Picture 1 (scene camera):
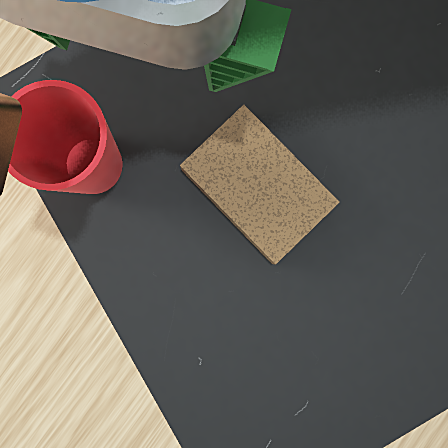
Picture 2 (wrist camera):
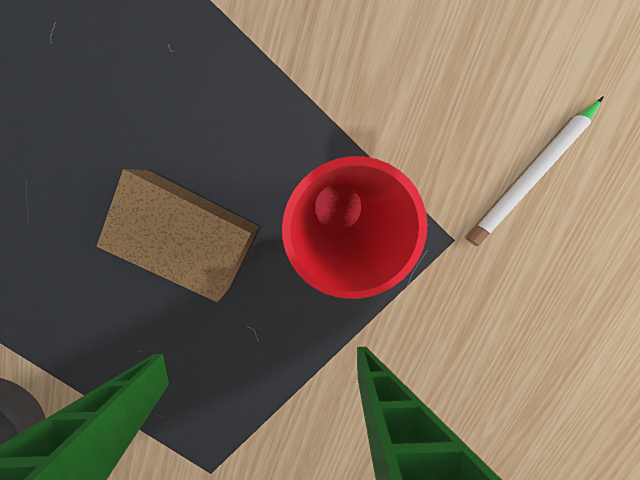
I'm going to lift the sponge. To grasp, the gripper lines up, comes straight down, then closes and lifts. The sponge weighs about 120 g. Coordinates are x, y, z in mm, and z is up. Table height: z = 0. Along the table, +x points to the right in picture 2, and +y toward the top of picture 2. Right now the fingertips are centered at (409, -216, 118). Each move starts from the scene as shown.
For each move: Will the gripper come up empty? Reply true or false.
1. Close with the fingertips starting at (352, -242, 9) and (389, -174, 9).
false
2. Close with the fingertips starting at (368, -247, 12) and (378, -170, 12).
true
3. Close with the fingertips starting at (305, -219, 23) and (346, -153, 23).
false
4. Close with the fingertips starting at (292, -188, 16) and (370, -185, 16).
true
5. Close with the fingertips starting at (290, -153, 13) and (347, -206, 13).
true
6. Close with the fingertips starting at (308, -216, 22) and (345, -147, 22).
false
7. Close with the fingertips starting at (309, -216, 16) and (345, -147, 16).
false
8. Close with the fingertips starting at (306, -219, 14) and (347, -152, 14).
false
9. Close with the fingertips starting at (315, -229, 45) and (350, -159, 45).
true
